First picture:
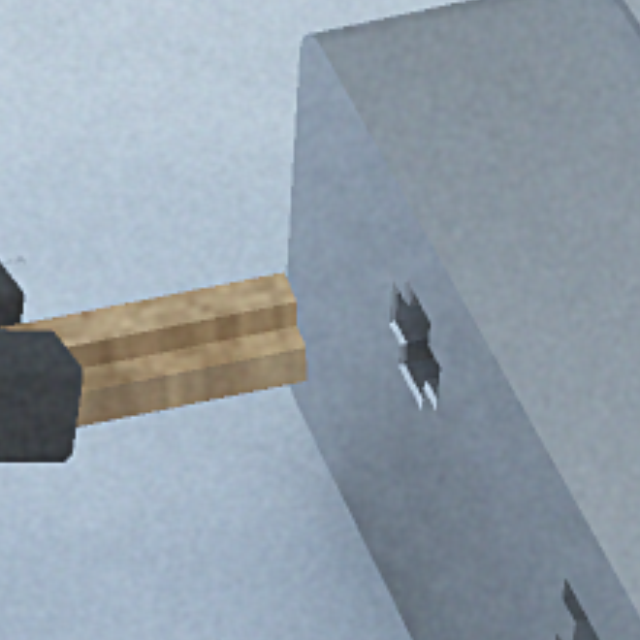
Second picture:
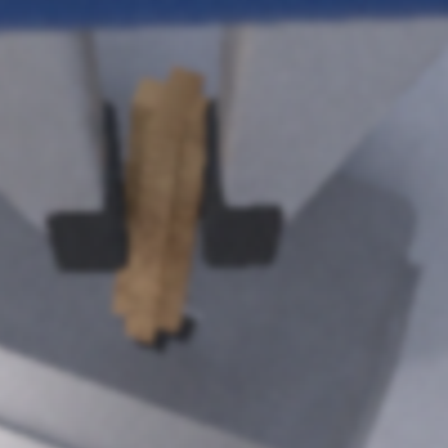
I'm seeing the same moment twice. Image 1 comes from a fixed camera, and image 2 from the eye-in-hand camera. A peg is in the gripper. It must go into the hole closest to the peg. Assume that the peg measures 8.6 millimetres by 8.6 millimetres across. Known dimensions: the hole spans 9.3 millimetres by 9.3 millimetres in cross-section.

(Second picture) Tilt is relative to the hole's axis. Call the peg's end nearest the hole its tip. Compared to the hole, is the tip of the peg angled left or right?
Left.
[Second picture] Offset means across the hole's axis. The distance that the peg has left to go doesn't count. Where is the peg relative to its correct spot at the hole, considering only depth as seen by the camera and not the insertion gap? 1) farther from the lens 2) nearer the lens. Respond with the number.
2
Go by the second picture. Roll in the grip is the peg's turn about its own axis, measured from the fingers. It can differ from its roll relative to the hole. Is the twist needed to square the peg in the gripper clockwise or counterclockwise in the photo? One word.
counterclockwise
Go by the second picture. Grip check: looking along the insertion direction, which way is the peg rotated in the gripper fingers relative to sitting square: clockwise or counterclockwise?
Clockwise
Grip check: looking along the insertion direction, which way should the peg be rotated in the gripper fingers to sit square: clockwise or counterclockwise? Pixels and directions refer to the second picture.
Counterclockwise
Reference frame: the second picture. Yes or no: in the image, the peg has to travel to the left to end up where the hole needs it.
No
